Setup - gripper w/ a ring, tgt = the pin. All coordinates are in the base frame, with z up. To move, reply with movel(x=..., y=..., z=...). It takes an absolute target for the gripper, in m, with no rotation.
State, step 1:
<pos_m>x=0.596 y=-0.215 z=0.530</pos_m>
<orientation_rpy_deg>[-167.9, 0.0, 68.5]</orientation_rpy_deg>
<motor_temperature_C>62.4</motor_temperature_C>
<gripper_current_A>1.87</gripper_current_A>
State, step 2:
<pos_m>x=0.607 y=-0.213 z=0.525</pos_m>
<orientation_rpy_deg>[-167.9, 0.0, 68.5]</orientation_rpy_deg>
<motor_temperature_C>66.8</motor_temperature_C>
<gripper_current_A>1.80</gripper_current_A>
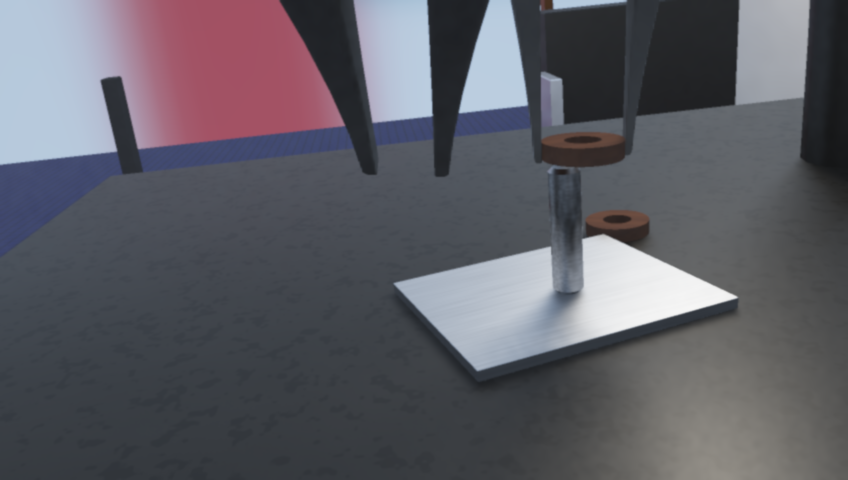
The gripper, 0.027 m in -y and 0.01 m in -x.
movel(x=0.597, y=-0.240, z=0.525)
